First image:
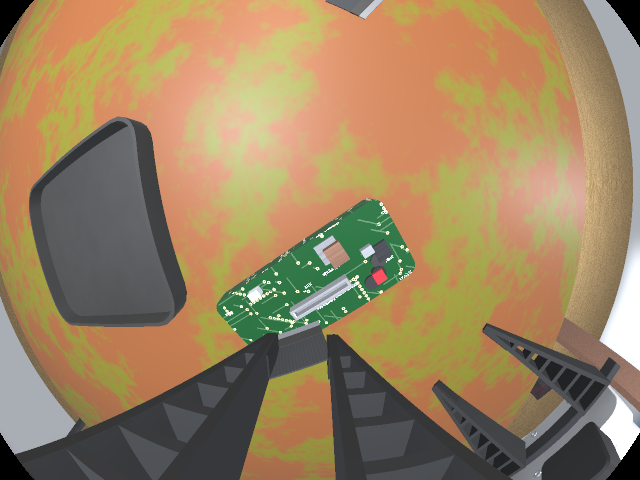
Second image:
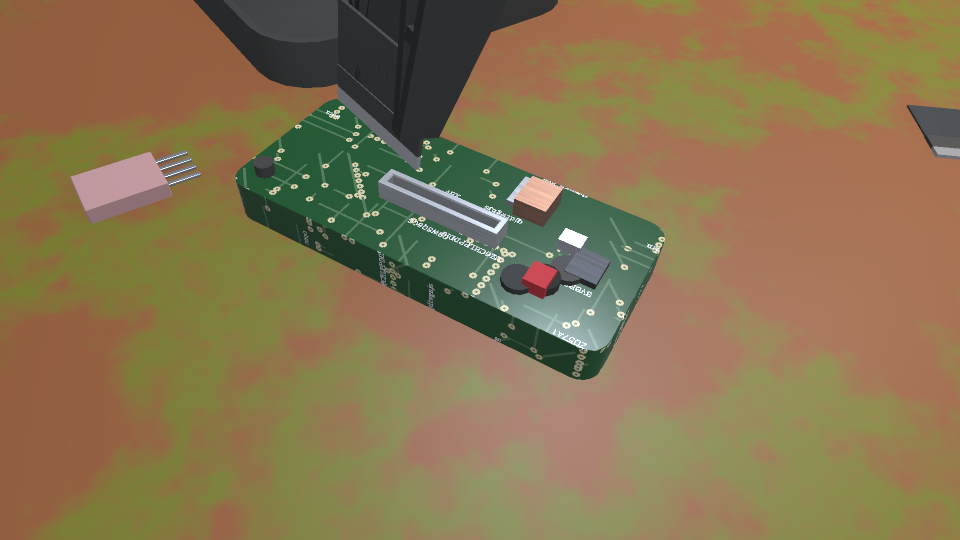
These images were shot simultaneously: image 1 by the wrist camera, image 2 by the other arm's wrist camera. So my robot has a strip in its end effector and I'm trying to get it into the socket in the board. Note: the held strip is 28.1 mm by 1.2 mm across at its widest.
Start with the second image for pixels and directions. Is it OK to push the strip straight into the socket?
No. Swing the strip's tail end 6° left and 6° away from the camera, pivoting on its leading end. Roll it 16° counterclockwise, as seen from its tail end. Shift the strip 14 mm right and 10 mm toward the camera. Then push it straight in.
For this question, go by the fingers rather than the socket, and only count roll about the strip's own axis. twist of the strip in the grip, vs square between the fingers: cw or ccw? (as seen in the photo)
ccw
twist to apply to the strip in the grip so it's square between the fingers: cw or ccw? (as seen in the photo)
cw
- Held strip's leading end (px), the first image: (289, 332)
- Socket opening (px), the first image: (320, 300)
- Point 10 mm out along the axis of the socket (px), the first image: (321, 311)
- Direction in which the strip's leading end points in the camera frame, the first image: [-0.19, -0.17, 0.97]
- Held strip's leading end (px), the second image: (377, 132)
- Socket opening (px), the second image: (441, 200)
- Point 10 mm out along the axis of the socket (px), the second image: (442, 167)
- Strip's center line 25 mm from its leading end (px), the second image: (382, 40)
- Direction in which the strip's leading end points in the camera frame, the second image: [-0.16, 0.58, 0.80]
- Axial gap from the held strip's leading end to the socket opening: 12 mm
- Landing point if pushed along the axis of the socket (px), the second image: (380, 172)
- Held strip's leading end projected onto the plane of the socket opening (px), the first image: (290, 317)
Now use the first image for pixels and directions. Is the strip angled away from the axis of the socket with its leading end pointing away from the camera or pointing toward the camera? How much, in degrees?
Away, 3°
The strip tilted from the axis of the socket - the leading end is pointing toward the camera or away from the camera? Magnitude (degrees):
Away, 3°
